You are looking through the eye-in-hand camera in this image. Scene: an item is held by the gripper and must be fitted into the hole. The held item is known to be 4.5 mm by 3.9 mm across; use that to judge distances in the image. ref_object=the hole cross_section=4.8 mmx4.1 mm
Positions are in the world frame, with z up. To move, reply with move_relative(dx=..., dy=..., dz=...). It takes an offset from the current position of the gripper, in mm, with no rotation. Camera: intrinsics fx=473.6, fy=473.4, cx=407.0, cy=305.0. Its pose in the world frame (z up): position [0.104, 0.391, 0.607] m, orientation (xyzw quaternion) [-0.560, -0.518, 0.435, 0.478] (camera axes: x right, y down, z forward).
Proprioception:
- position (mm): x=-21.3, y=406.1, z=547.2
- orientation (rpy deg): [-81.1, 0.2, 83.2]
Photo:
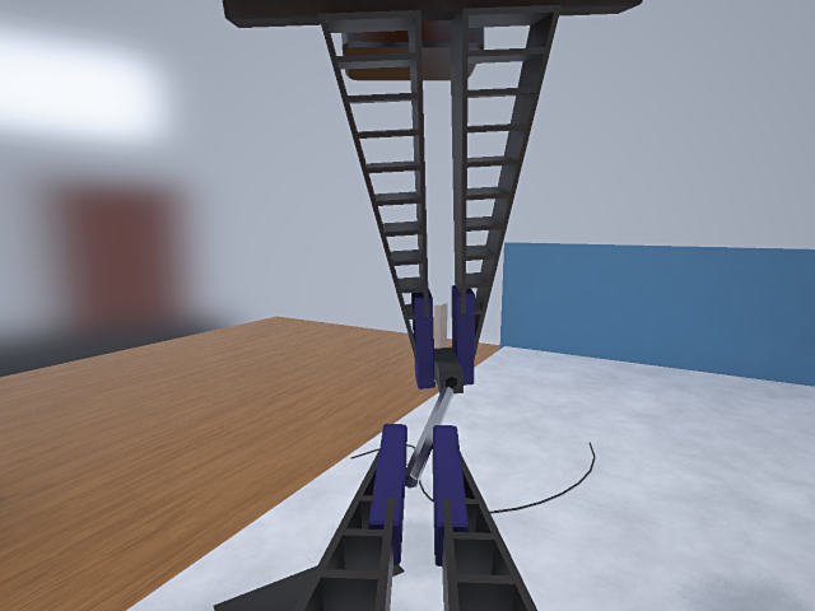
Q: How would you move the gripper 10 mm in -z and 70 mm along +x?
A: move_relative(dx=70.0, dy=0.0, dz=-10.0)
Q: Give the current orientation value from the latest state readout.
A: [-81.1, 0.2, 83.2]
